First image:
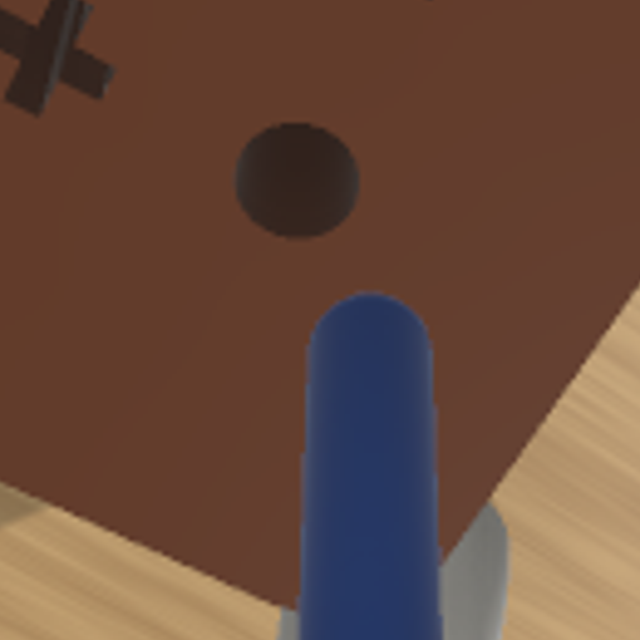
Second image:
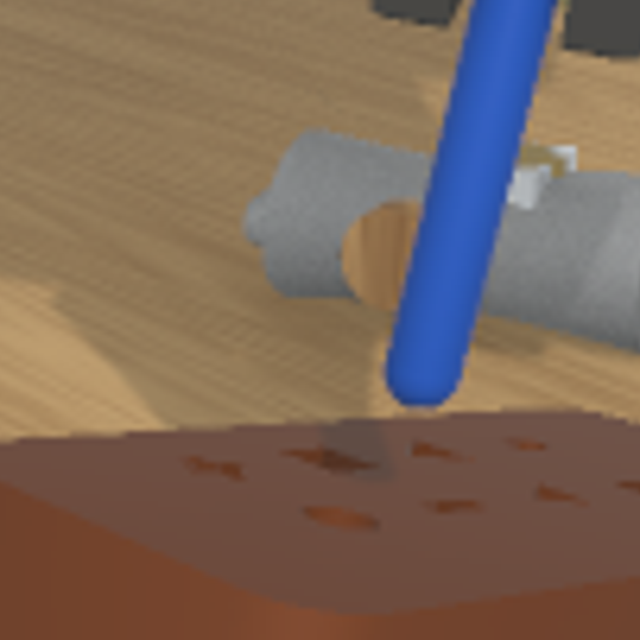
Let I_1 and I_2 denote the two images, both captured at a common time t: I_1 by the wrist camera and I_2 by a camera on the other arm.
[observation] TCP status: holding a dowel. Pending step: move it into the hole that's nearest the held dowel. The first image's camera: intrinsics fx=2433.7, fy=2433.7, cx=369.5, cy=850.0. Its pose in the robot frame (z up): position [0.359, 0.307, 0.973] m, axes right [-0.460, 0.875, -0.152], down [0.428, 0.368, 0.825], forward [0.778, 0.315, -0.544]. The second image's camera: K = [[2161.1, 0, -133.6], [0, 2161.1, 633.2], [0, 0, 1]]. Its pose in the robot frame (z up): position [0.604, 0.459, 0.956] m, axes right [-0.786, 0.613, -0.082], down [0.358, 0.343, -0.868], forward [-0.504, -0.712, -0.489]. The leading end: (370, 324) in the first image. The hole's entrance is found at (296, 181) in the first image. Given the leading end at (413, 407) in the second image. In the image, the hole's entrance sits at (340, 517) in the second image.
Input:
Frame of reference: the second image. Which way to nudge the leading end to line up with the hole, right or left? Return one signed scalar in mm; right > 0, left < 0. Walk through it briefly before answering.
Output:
Leading end at (413, 407), hole at (340, 517)
Gap along the axis ≈ 12.4 mm
Pushed straight in, it lands at (384, 534)
Its miss has a component of 45.8 px right
Scale that way ≈ 10.7 px/mm
Offset = 45.8 / 10.7 = 4.3 mm
=> -4.3
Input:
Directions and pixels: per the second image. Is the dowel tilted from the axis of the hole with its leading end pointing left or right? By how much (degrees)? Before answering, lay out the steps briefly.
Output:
Leading end at (413, 407)
30 mm back along its center line: (495, 79)
If it were straight, that would be at (490, 78)
The difference has a component of 5.1 px right
At about 11.65 px/mm, that's 5.1 / 11.65 = 0.4 mm
Its back end leans asin(0.4 / 30) = 1° that way, so its leading end points left
=> left, 1°
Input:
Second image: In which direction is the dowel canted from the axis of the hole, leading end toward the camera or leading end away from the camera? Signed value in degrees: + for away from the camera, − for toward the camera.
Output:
1
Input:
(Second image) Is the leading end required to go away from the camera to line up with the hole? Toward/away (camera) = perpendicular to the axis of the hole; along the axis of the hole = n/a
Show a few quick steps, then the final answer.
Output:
The second image: leading end at (413, 407), hole at (340, 517)
The first image: leading end at (370, 324), hole at (296, 181)
Let g be the gap along the axis, d the offset away from the second image's camera, and s the offset to the right in the second image
s ≈ 4.3 mm
In the second image it looks 11.3 mm out along the axis: 0.97 g + 0.24 d = 11.3
In the first image it looks 7.5 mm out along the axis: 0.45 g - 0.87 d - 0.2 s = 7.5
Solving: g = 12.4 mm, d = -3.2 mm
=> yes
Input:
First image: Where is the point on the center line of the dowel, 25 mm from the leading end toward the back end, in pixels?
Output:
(370, 586)
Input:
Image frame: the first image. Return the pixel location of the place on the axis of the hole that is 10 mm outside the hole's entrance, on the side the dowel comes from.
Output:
(290, 263)
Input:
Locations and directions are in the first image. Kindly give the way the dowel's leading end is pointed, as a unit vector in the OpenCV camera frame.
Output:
[0.00, -0.68, 0.73]
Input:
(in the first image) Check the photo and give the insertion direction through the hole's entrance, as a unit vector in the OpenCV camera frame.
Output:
[0.02, -0.67, 0.74]
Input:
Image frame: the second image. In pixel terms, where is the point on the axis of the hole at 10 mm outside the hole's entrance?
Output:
(363, 417)
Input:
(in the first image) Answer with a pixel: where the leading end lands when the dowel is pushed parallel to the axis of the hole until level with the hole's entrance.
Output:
(373, 221)
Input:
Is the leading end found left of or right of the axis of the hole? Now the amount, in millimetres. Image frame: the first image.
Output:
right, 4.8 mm
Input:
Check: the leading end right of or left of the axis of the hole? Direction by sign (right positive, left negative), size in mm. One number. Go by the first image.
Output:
4.8
